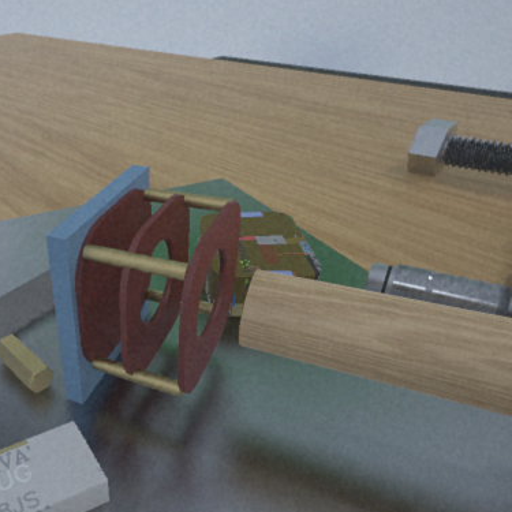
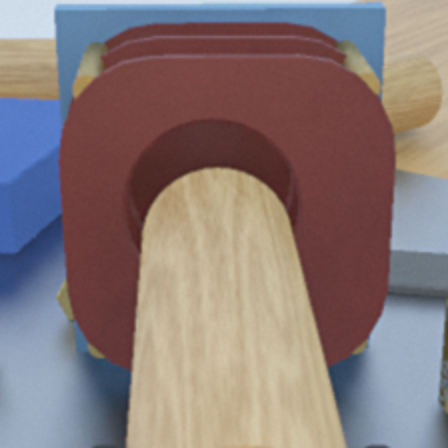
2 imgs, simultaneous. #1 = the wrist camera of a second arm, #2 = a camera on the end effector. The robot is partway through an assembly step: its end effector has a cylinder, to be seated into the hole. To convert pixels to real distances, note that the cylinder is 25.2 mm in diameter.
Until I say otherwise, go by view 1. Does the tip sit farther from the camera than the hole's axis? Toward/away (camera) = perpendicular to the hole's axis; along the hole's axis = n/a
Yes

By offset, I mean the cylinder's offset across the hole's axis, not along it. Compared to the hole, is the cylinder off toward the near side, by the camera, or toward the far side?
Toward the far side, 1.6 mm.

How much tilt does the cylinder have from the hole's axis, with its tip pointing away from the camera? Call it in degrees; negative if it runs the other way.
0

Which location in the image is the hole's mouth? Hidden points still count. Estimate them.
[212, 294]

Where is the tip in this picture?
[249, 307]

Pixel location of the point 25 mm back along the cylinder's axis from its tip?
[334, 326]

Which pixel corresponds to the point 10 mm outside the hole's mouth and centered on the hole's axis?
[243, 301]

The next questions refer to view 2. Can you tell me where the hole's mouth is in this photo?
[212, 211]

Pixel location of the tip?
[217, 243]

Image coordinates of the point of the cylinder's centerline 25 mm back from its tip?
[221, 293]

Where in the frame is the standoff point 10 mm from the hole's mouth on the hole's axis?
[213, 227]

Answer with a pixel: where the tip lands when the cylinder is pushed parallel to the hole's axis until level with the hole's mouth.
[215, 222]

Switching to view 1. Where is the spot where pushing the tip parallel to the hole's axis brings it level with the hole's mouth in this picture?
[212, 299]
